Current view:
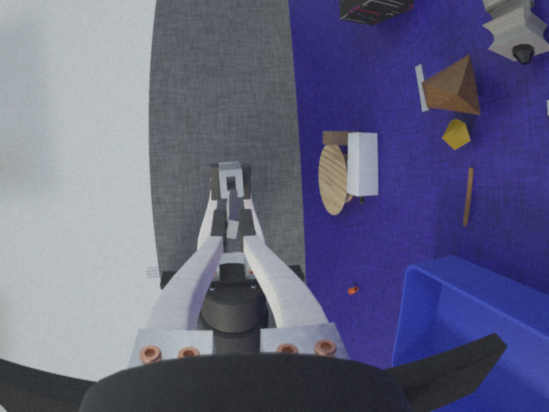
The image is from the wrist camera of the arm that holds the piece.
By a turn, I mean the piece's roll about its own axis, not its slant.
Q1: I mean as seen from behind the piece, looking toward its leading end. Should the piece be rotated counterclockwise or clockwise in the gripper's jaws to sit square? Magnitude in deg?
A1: 12° counterclockwise
